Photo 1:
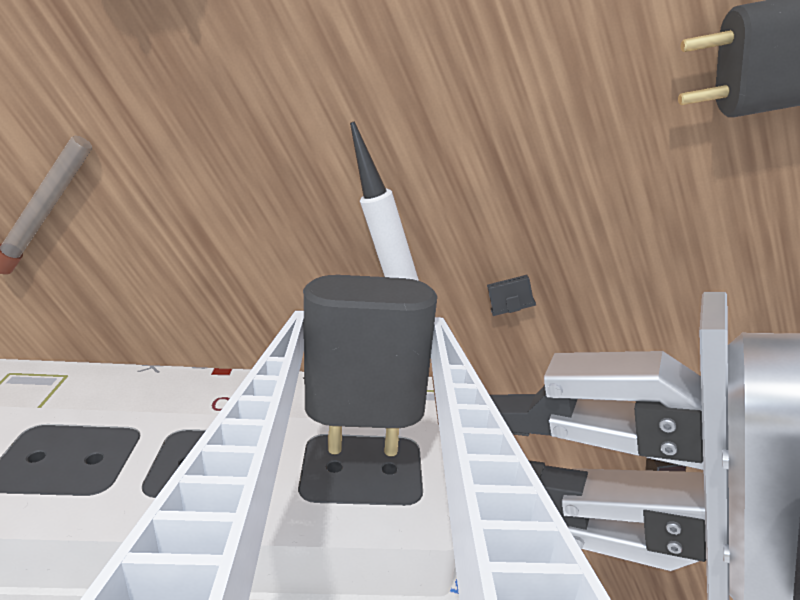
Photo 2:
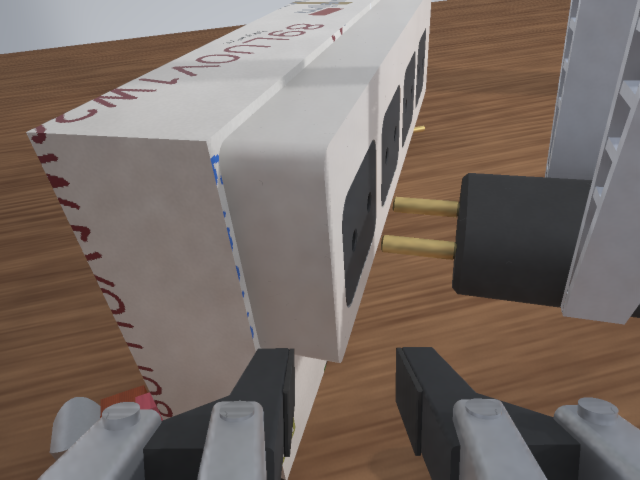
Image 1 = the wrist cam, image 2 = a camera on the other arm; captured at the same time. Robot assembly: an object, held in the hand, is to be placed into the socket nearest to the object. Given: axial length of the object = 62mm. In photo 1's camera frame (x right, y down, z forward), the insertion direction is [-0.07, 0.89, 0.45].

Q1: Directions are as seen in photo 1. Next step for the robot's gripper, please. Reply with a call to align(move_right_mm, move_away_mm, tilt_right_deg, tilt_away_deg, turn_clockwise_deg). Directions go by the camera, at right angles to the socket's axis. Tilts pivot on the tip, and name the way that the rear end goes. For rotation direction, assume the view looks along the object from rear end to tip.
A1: align(0.0, 0.0, 0, 0, 0)
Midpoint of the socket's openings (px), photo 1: (362, 467)
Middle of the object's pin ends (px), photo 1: (362, 451)
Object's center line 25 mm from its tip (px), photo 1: (365, 391)
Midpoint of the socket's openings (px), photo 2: (362, 220)
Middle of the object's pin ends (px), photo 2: (388, 222)
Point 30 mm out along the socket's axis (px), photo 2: (479, 231)
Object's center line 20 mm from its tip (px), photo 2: (467, 229)
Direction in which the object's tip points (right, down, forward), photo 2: [-0.96, -0.10, 0.27]
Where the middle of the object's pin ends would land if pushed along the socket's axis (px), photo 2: (362, 220)
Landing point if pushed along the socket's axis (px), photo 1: (362, 467)
